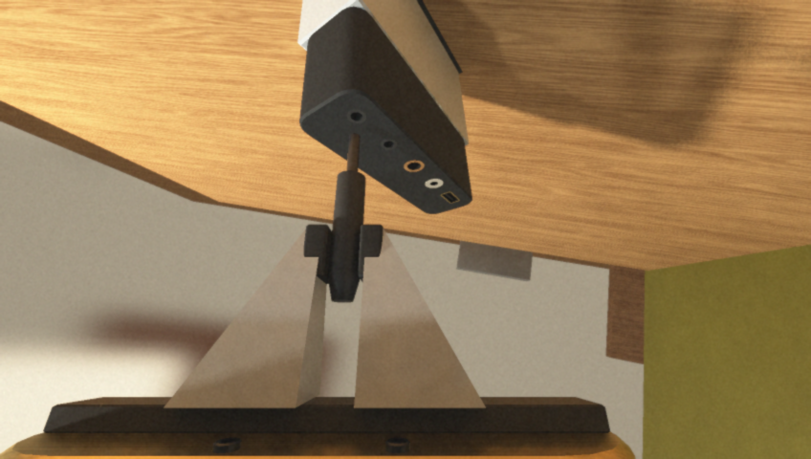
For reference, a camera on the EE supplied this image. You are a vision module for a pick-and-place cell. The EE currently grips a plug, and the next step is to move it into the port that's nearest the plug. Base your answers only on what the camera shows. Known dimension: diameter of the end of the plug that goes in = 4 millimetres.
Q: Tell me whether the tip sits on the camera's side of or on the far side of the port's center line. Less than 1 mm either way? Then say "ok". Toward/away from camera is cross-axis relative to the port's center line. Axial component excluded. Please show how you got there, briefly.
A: Tip at (354, 135), port at (356, 116)
Gap along the axis ≈ 6.6 mm
Pushed straight in, it lands at (355, 121)
Its miss has a component of 4.7 px away from the camera
Scale that way ≈ 1.9 px/mm
Offset = 4.7 / 1.9 = 2.5 mm
Answer: Far side

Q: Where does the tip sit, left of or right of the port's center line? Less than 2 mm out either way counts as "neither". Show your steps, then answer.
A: Tip at (354, 135), port at (356, 116)
Gap along the axis ≈ 6.6 mm
Pushed straight in, it lands at (355, 121)
Its miss has a component of 1.4 px left
Scale that way ≈ 2.74 px/mm
Offset = 1.4 / 2.74 = 0.5 mm
Answer: neither

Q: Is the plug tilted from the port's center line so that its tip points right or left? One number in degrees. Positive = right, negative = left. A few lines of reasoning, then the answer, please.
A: Tip at (354, 135)
50 mm back along its center line: (344, 268)
If it were straight, that would be at (352, 268)
The difference has a component of 7.6 px left
At about 3.33 px/mm, that's 7.6 / 3.33 = 2.3 mm
Its tail end leans asin(2.3 / 50) = 3° that way, so its tip points right
Answer: 3
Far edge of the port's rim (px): (356, 120)
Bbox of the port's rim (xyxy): [350, 112, 362, 120]
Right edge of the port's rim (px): (362, 117)
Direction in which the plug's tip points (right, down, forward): [0.00, -0.93, 0.37]
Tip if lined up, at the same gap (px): (356, 131)
